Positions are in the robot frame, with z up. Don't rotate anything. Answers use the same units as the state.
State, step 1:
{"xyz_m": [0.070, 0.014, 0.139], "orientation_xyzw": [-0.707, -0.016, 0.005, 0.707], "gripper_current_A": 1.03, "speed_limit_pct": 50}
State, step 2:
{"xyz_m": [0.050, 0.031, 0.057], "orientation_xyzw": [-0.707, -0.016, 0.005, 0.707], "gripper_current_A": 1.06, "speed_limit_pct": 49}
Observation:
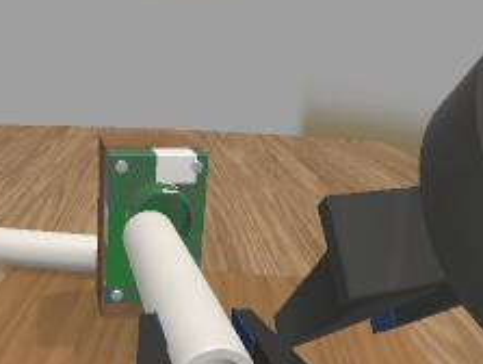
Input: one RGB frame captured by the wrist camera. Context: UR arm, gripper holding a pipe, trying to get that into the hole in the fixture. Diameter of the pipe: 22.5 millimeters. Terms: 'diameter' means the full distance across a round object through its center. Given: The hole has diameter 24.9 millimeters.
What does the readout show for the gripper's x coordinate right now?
0.050
